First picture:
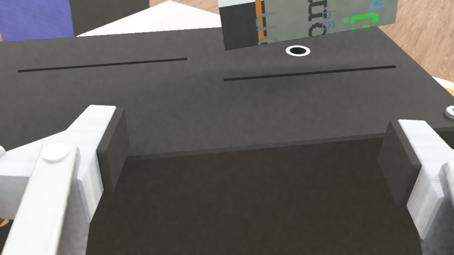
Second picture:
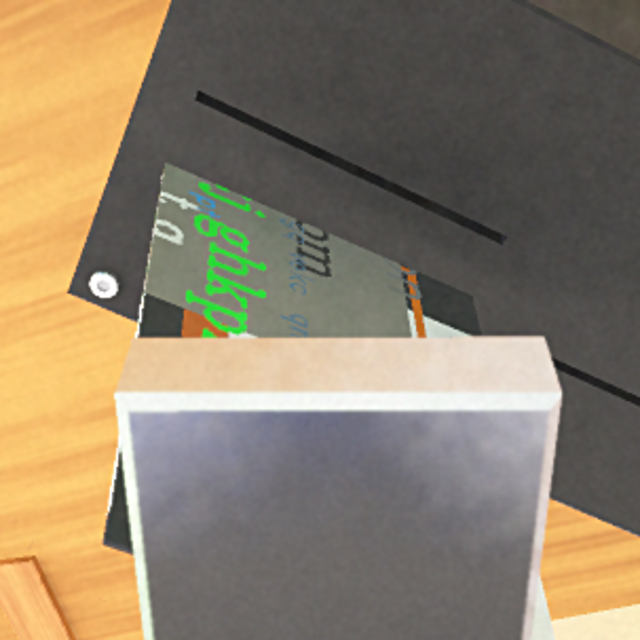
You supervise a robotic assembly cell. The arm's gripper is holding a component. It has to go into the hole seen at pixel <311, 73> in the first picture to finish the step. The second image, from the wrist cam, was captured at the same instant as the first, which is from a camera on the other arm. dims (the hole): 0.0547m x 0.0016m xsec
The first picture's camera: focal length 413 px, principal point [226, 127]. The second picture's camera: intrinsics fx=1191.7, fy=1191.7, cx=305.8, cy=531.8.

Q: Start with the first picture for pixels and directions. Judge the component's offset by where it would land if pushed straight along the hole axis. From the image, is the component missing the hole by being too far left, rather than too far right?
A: Yes
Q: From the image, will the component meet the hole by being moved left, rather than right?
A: No
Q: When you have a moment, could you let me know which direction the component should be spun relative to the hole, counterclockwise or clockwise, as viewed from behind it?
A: Counterclockwise
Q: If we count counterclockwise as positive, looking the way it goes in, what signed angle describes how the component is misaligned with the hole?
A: -2°
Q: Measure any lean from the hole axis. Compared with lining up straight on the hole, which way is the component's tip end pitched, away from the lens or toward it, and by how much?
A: Away from the lens, 2°
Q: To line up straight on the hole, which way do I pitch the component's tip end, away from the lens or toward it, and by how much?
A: Toward the lens, 2°
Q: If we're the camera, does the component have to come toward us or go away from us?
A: toward us
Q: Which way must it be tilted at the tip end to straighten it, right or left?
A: left
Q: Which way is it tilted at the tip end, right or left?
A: right
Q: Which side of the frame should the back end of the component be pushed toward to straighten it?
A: Right
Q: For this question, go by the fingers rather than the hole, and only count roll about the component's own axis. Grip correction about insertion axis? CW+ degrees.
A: -26°
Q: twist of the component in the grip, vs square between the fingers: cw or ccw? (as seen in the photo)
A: cw
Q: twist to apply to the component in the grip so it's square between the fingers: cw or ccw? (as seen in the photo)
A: ccw
